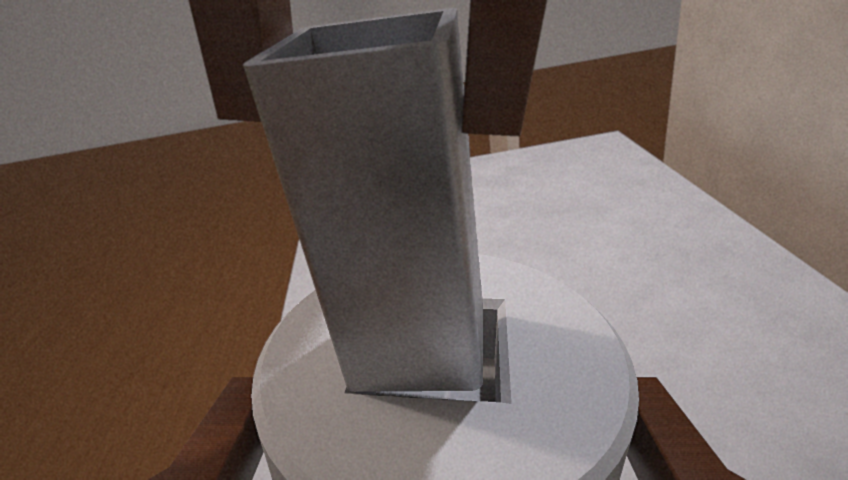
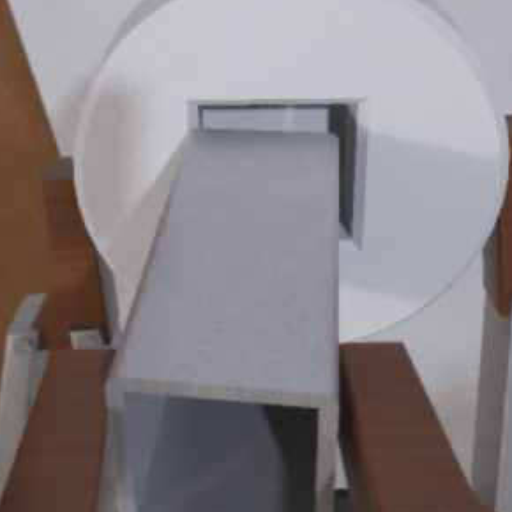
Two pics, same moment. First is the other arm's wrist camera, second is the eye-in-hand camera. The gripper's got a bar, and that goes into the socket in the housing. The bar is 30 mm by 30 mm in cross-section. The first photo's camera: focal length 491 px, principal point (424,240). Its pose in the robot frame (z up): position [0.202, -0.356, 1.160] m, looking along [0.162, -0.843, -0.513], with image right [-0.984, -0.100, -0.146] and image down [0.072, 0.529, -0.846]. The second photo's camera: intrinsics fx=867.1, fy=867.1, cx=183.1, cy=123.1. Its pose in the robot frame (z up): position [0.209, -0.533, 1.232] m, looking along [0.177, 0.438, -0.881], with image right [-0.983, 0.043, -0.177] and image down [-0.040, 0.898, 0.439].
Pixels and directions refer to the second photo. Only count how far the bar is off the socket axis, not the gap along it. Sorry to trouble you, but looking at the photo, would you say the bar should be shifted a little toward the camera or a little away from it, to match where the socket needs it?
toward

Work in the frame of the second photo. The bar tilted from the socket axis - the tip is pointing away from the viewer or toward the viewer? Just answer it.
Toward

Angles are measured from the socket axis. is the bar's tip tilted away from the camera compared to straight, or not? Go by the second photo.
no

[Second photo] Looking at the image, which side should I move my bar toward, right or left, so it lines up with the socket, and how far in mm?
Right, 3 mm

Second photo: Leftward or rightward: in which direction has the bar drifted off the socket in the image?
Leftward

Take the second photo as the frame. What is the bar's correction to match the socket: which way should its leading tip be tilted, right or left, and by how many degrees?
Left, 6 degrees

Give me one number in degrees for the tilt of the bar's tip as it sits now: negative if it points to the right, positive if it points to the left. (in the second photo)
-6°
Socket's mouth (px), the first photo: (433,341)
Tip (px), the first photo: (419,340)
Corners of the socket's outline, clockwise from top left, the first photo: (381,298), (497,303), (501,396), (355,387)
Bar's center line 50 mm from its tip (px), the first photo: (382,143)
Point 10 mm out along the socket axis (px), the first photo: (432,308)
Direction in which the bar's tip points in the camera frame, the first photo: [0.13, 0.83, 0.54]
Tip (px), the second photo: (262,195)
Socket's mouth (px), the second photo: (277,179)
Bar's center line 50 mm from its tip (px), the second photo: (236,369)
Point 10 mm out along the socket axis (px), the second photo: (279,204)
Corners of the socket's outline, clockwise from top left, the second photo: (197,109), (359,107), (352,245), (202,245)
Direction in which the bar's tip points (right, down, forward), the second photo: [0.16, -0.46, 0.87]
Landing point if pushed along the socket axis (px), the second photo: (261,190)
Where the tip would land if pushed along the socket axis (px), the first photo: (419,347)

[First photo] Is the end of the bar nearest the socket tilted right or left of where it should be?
right
